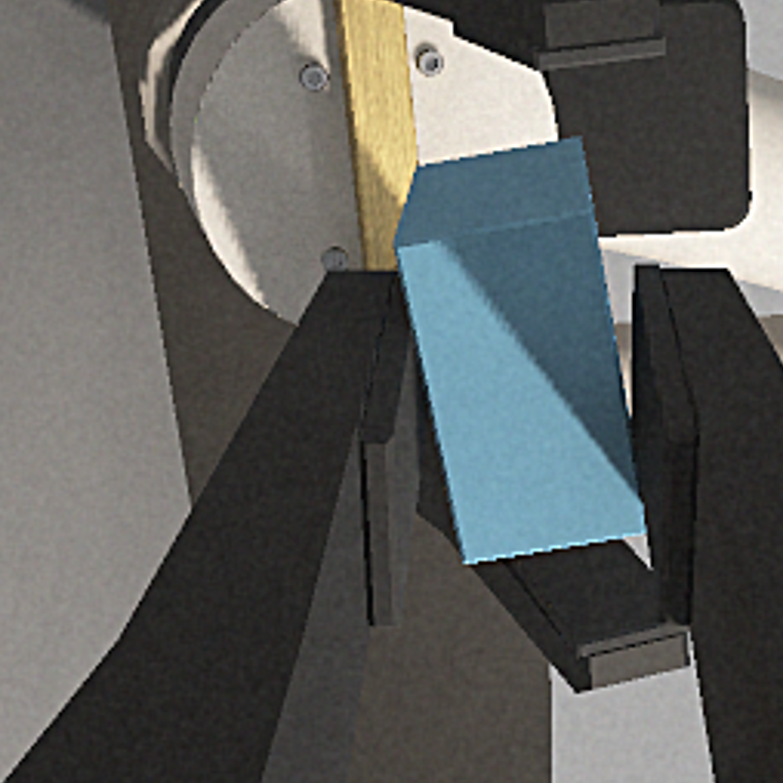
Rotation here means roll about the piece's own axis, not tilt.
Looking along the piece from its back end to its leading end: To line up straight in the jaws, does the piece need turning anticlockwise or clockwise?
clockwise
